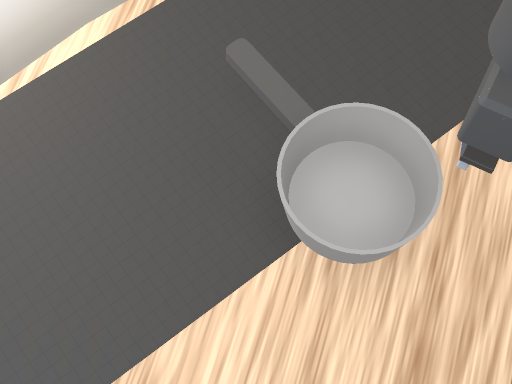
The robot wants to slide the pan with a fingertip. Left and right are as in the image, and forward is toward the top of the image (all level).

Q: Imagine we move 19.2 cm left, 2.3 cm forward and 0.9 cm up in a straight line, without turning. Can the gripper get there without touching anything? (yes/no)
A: no
